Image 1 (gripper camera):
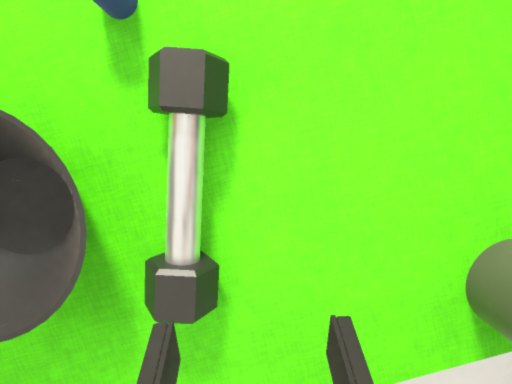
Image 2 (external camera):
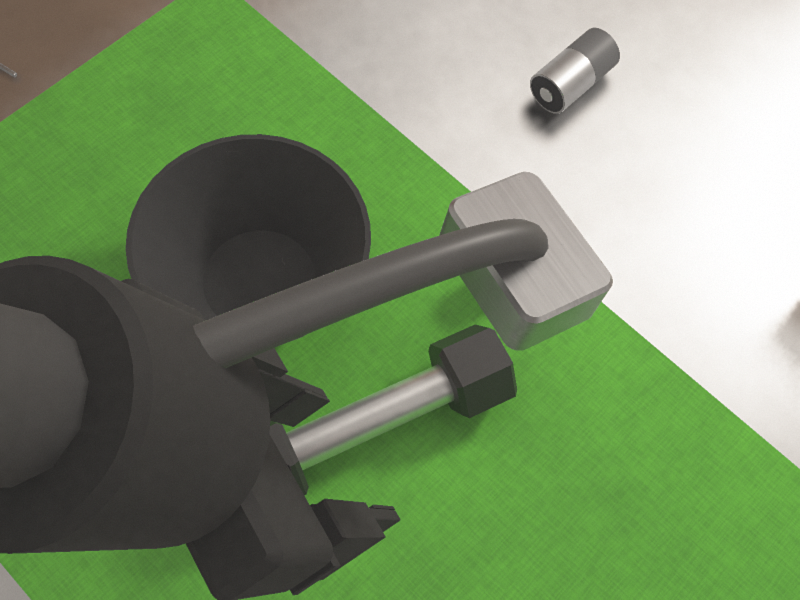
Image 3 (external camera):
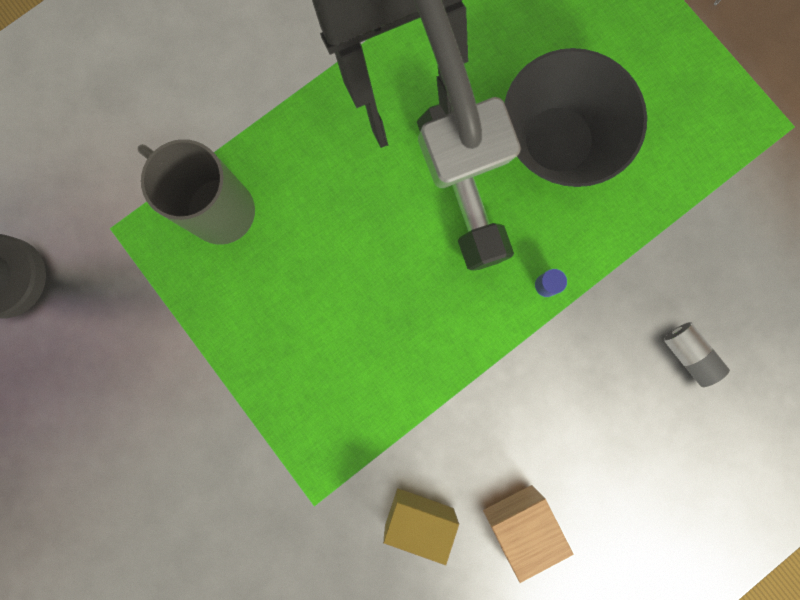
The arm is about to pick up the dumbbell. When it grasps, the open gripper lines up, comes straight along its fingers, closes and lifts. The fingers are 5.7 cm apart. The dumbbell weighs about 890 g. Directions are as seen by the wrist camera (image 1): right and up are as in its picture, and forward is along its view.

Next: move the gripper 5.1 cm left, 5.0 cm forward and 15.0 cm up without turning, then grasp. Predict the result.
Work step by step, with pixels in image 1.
Open fingertips: (101, 11) and (210, 8)
Their height above the table: 6.4 cm
Way in: clear.
Between the pads: nothing. They close 7.5 cm to the side of it.
Answer: The fingers miss it, and close on air.

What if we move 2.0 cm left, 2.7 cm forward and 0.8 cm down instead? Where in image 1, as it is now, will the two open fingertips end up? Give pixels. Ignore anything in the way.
(146, 332) and (271, 328)

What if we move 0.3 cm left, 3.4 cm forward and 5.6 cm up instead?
(187, 191) and (307, 187)

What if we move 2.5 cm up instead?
(176, 272) and (326, 267)

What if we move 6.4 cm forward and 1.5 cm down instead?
(203, 317) and (303, 313)

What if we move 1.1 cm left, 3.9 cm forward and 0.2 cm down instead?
(173, 309) and (289, 304)

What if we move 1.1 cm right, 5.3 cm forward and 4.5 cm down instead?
(220, 381) and (326, 377)

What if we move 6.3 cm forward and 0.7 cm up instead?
(203, 278) and (304, 274)

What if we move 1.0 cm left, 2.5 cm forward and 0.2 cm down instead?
(167, 320) and (293, 315)
